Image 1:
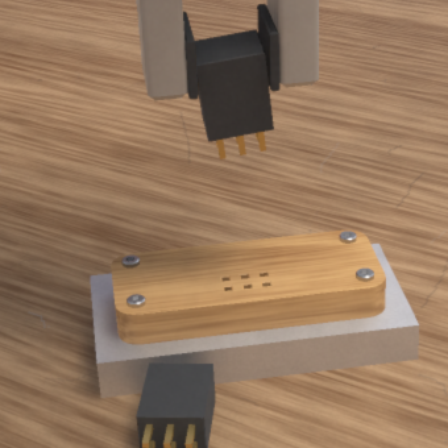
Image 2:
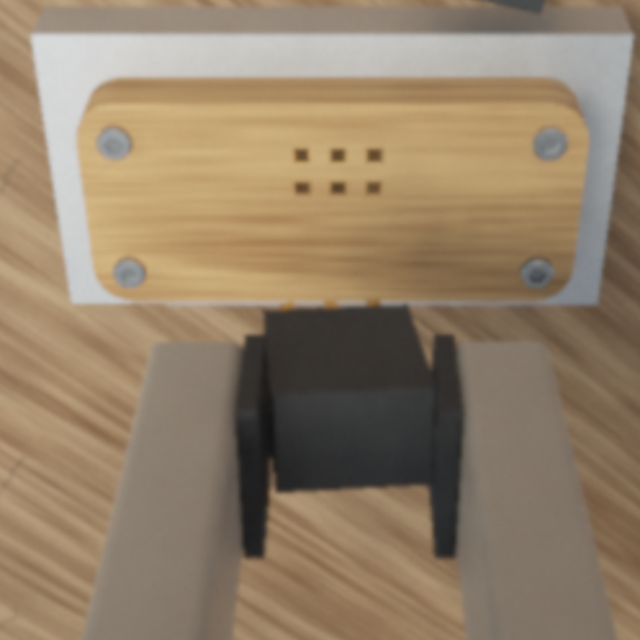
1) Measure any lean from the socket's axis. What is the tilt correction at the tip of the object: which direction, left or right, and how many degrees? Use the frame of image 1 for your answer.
Left, 4.3°
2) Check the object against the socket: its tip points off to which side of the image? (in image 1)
Right
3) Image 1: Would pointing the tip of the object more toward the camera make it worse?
No
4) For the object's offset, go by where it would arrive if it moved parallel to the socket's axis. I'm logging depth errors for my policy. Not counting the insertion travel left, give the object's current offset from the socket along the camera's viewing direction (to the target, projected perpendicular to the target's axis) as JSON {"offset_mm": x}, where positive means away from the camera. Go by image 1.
{"offset_mm": 1}
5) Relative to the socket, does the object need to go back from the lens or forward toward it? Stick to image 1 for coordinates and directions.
Forward toward the lens, 1 mm.
